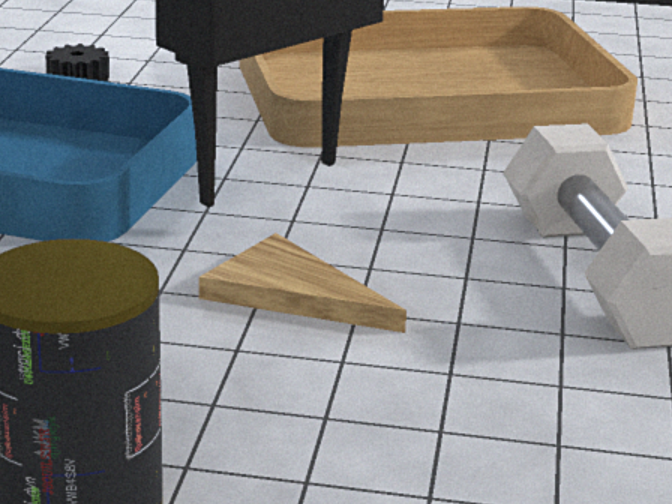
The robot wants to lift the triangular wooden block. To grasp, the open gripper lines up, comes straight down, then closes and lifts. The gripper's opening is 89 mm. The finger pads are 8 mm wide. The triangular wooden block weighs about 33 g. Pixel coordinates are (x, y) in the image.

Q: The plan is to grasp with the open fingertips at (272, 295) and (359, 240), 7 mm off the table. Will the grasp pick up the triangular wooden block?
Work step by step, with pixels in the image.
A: Way in: a finger hits the triangular wooden block at (267, 284).
Answer: No.
